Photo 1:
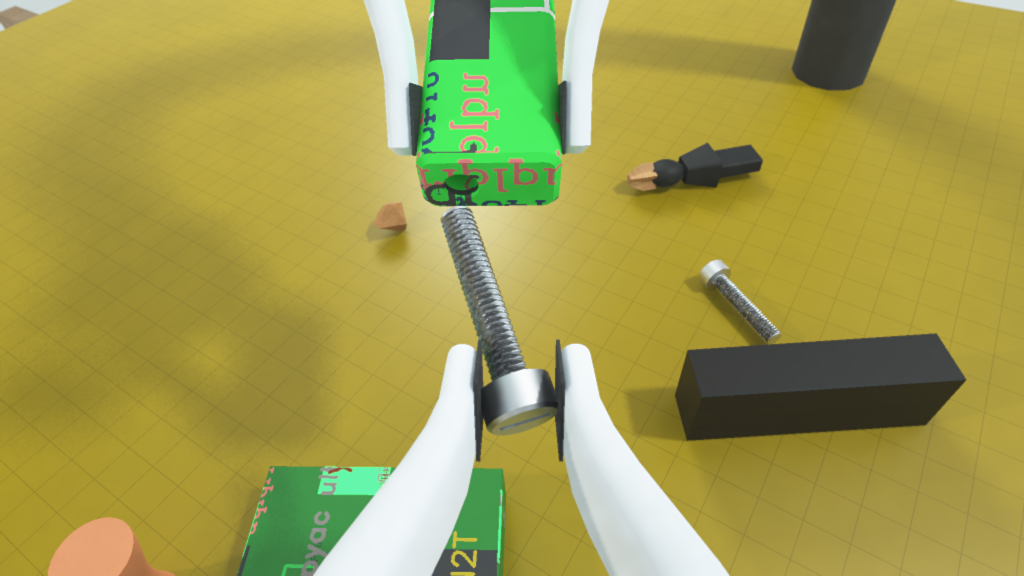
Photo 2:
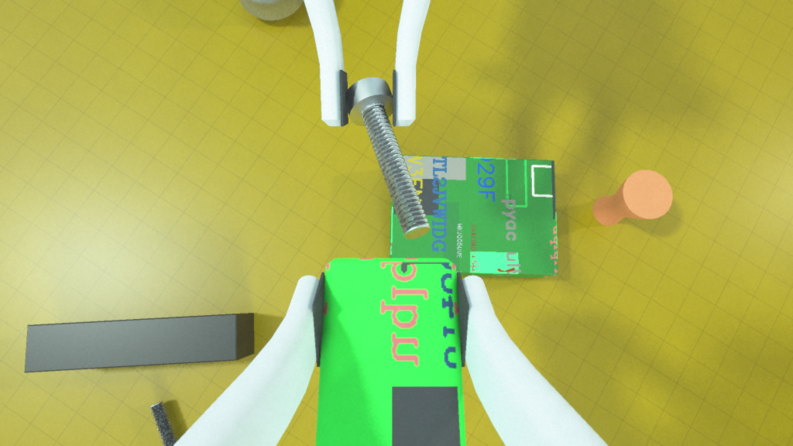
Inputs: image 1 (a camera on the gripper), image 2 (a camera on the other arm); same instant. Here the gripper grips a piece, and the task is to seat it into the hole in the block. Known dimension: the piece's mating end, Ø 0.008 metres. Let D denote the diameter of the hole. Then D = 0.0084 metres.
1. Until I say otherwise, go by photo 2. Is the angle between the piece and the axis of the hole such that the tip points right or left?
Right
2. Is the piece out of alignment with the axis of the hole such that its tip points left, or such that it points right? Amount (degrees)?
Right, 18°
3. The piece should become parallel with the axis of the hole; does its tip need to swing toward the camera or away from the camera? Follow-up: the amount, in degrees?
Toward, 1°
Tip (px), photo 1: (456, 215)
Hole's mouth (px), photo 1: (461, 186)
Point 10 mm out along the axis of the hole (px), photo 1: (459, 220)
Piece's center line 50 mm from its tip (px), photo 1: (522, 414)
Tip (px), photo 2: (417, 233)
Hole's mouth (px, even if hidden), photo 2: (415, 268)
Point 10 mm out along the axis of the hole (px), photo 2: (415, 235)
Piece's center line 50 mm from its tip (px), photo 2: (367, 96)
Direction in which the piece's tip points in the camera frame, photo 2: [0.30, 0.88, -0.37]
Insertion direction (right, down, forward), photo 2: [0.00, 0.92, -0.40]
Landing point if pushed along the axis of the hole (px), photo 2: (418, 266)
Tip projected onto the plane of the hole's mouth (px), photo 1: (457, 181)
